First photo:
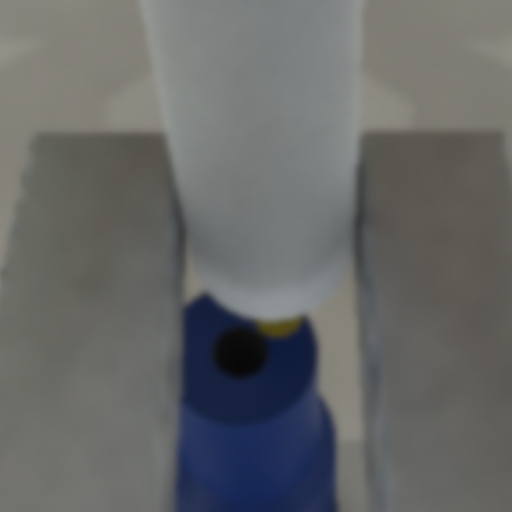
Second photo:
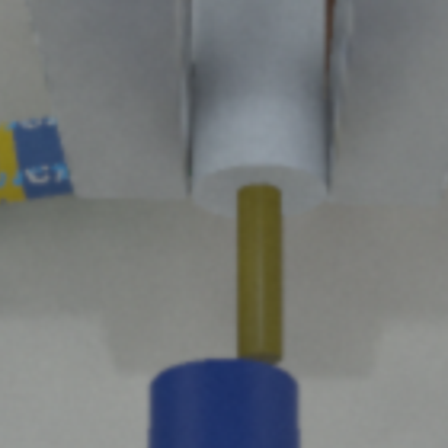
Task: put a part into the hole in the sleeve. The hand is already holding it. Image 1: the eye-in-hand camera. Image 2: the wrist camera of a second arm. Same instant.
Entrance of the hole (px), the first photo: [240, 351]
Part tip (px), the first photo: [278, 313]
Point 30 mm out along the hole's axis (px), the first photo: [219, 140]
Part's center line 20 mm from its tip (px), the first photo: [269, 209]
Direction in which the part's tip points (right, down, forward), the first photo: [0.04, 0.53, 0.85]
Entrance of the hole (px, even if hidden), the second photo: [224, 389]
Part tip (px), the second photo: [260, 359]
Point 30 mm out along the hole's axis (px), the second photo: [224, 72]
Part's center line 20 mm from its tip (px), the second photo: [258, 133]
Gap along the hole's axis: 3.4 mm
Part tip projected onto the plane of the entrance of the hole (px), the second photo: [260, 397]
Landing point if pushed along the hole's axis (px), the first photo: [279, 333]
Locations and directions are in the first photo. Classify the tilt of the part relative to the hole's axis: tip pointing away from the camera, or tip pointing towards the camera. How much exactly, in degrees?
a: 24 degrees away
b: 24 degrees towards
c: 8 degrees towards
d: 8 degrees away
d
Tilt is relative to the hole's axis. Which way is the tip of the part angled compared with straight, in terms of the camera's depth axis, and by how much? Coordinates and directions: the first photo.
Away from the camera, 8°
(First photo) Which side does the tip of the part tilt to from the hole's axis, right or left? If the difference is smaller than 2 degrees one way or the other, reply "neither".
neither
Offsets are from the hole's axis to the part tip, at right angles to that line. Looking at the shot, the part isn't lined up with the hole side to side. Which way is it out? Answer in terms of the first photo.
Right
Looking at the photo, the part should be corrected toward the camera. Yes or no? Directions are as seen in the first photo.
Yes
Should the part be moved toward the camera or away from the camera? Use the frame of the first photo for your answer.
toward the camera
